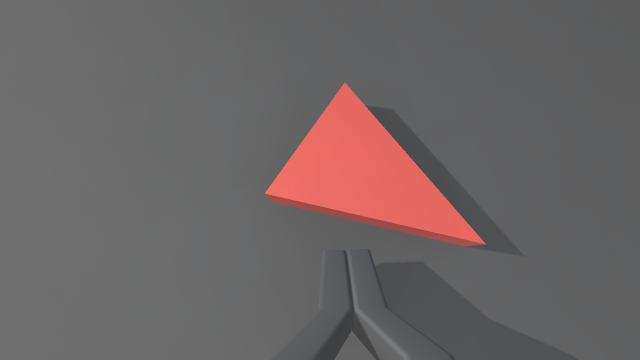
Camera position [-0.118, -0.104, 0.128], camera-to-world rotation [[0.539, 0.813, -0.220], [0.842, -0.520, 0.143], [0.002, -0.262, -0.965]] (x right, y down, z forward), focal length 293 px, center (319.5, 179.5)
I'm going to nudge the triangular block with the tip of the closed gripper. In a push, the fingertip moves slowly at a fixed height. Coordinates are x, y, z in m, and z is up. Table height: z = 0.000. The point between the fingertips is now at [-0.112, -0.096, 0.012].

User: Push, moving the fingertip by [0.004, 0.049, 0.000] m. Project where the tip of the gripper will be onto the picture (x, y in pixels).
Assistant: [450, 203]

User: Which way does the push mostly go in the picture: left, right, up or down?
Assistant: right

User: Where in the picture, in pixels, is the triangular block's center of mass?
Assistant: [359, 174]

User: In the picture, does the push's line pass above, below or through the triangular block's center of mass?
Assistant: Below it

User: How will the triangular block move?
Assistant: It slides, and turns counterclockwise by about 20° (seen from above).

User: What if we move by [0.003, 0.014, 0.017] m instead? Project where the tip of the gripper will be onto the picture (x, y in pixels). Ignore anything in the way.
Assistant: [389, 247]
